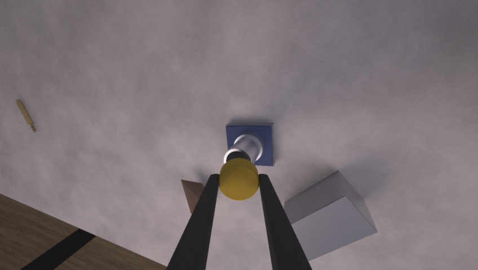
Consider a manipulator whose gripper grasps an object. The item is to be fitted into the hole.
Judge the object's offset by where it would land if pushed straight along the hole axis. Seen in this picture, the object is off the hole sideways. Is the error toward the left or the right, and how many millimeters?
Toward the right, 2 mm
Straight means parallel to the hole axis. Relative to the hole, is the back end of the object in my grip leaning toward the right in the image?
Yes
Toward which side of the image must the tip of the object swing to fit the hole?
Right
